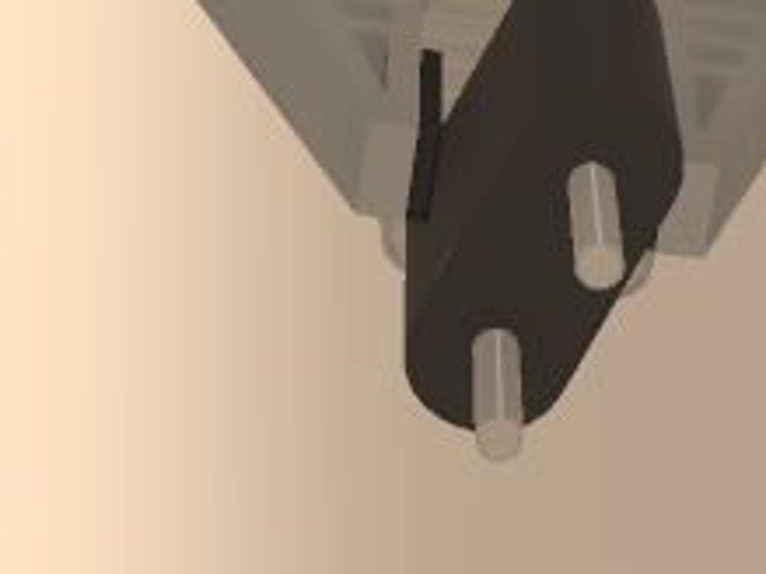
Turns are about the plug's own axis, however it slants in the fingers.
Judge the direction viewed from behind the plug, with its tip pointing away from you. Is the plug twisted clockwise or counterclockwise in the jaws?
Counterclockwise
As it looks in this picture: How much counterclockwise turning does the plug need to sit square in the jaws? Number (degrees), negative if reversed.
+19.7
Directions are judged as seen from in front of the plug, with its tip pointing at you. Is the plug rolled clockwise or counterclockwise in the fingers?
Clockwise
